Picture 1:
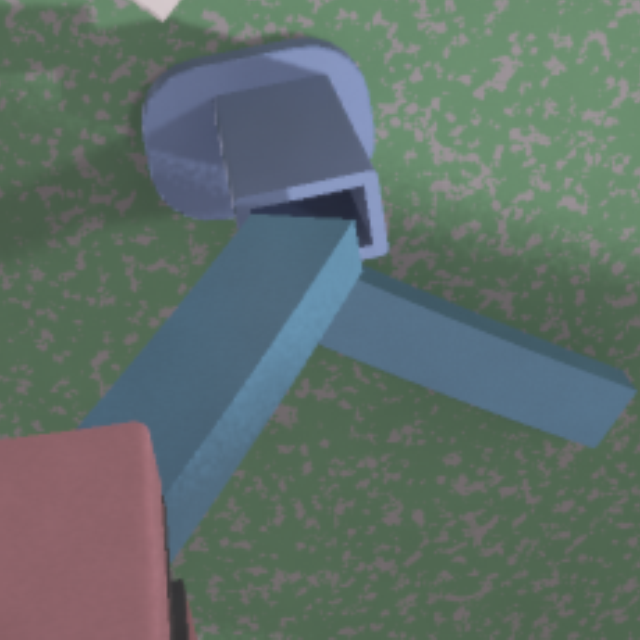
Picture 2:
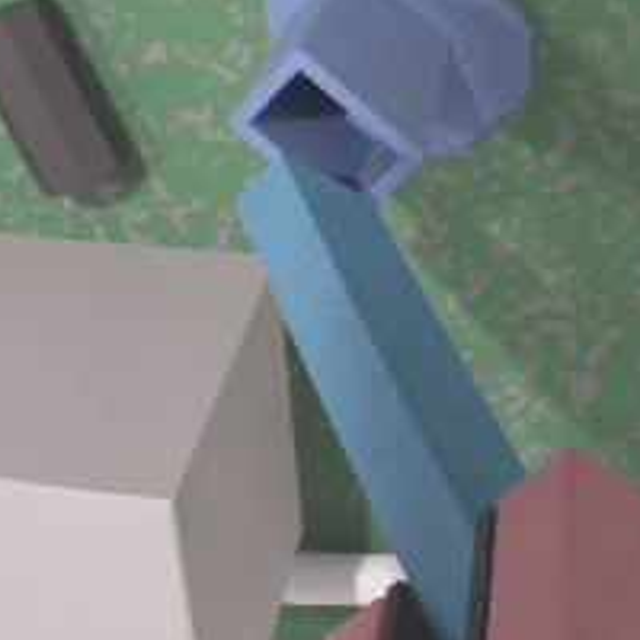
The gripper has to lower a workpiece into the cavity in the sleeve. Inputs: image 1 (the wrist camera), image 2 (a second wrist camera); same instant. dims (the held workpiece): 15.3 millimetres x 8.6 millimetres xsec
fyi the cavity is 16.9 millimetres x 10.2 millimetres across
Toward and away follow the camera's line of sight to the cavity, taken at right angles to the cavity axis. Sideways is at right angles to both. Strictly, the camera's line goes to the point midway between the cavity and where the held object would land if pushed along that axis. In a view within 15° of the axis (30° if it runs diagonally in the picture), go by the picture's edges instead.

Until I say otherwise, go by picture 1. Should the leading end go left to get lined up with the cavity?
No

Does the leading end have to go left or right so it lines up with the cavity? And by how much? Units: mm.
Right, 1.4 mm

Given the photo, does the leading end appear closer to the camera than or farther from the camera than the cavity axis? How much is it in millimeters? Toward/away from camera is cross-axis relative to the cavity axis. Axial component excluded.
Closer, 3.6 mm

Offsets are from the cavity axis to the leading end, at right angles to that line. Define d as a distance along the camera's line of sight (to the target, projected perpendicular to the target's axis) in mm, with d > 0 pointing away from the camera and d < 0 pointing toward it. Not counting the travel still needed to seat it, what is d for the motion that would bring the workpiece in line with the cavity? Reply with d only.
3.6

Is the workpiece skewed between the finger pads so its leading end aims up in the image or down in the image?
Up

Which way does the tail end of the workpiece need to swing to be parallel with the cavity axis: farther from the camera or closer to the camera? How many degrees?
Closer, 1°
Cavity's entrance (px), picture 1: (312, 227)
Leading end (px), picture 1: (306, 241)
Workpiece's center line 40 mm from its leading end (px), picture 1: (176, 423)
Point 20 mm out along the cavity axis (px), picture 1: (333, 289)
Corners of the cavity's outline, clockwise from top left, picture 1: (250, 209), (364, 185), (373, 244), (261, 268)
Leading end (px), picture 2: (304, 200)
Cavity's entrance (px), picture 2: (324, 139)
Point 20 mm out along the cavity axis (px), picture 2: (297, 204)
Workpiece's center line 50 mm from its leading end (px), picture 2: (463, 511)
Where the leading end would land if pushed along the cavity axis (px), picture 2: (318, 166)
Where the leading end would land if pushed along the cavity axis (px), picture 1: (296, 210)

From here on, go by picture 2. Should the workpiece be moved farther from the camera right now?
No

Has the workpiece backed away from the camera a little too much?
Yes
